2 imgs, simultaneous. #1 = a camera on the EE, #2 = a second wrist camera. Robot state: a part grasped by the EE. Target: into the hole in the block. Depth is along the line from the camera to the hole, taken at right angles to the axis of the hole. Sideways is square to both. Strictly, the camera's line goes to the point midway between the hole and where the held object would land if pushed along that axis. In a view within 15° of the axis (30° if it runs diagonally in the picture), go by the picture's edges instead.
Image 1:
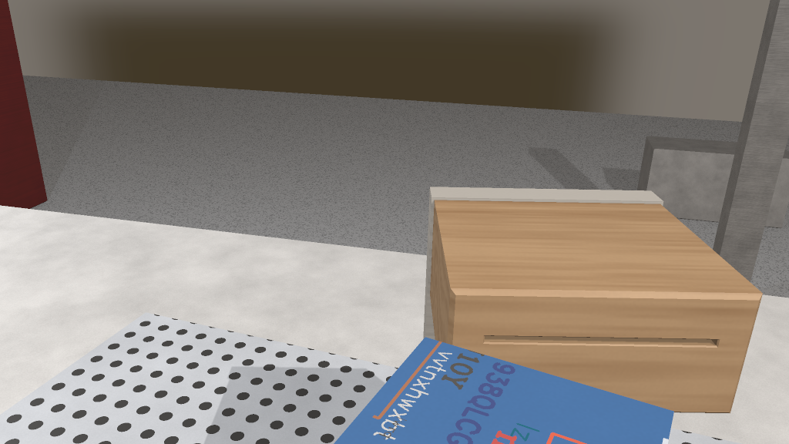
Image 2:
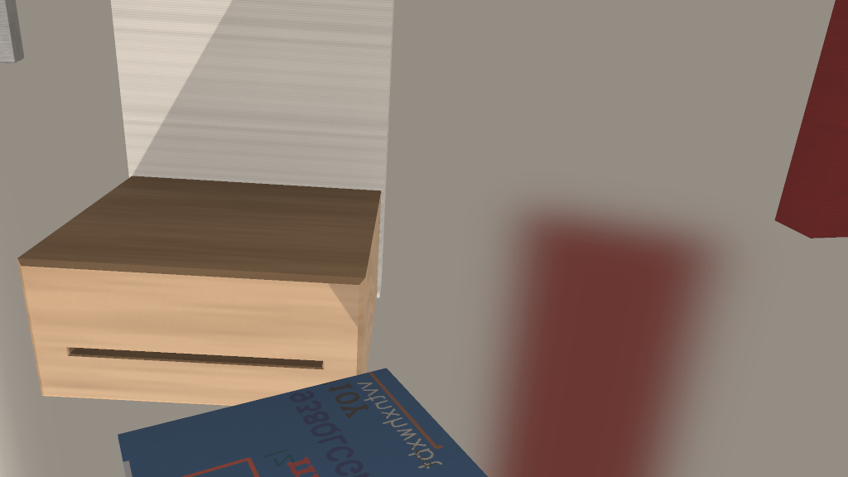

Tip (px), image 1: (538, 372)
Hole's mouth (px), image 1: (601, 341)
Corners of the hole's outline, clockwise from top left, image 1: (487, 336), (715, 340), (714, 346), (487, 342)
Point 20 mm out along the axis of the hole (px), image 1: (631, 395)
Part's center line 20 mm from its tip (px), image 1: (507, 430)
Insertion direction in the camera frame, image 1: [0.00, -0.37, 0.93]
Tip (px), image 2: (264, 399)
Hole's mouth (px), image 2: (196, 358)
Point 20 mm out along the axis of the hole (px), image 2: (163, 415)
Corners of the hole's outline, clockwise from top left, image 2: (71, 348), (319, 361), (319, 368), (72, 354)
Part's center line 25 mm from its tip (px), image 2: (306, 474)
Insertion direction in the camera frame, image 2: [0.00, -0.37, 0.93]
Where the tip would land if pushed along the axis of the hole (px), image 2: (277, 363)
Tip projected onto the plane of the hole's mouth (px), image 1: (526, 338)
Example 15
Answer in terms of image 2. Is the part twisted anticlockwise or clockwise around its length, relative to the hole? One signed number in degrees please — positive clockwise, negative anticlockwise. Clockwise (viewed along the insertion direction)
-1
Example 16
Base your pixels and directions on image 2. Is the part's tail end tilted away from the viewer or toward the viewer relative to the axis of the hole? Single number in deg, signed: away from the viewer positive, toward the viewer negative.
-15
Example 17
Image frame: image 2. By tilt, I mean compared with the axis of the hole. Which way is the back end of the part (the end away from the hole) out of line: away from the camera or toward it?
Toward it
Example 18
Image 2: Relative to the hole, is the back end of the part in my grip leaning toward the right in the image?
Yes
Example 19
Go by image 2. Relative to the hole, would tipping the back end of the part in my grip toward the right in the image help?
No
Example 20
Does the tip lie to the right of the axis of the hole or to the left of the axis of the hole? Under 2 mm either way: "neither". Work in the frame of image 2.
Right
